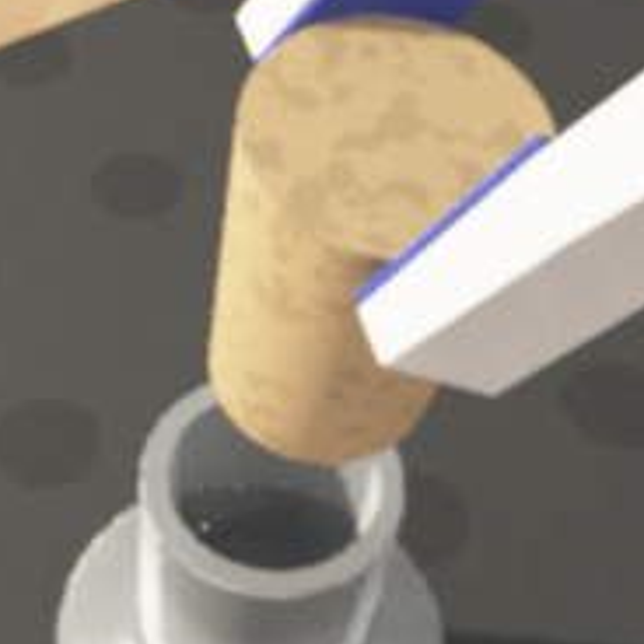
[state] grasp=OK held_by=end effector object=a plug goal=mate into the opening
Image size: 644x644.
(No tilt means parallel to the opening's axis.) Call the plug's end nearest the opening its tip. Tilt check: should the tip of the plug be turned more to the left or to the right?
right
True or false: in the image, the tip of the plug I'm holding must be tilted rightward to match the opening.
True
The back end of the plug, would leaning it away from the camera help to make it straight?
Yes
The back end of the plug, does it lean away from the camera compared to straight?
No
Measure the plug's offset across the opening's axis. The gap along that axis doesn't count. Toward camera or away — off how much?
2 mm away from the camera.
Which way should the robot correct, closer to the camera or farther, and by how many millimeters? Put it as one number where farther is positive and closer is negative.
-2 mm
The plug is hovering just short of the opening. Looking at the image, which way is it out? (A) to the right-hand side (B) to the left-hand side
A
